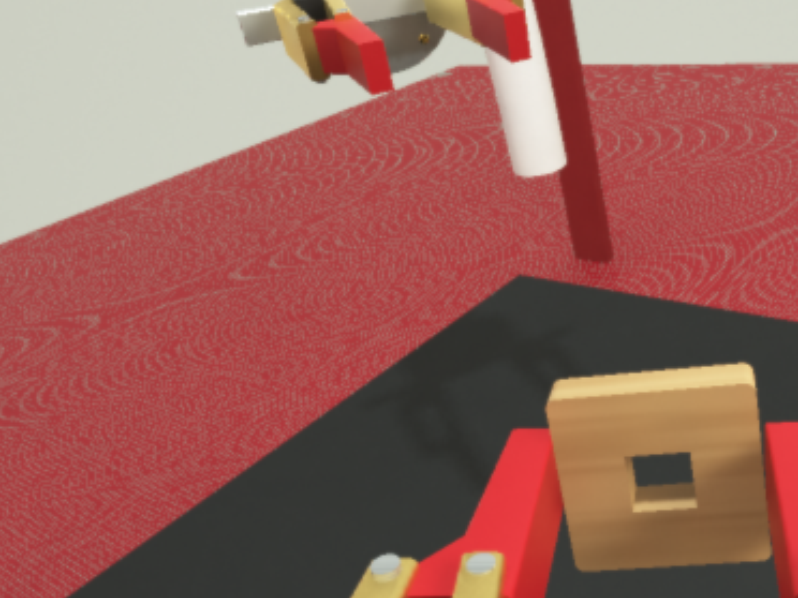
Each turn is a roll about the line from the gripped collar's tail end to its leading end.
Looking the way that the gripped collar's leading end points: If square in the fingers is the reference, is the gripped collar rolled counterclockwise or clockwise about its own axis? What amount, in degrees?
counterclockwise, 4°
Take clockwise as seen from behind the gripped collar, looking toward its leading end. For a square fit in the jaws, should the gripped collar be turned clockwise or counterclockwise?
clockwise
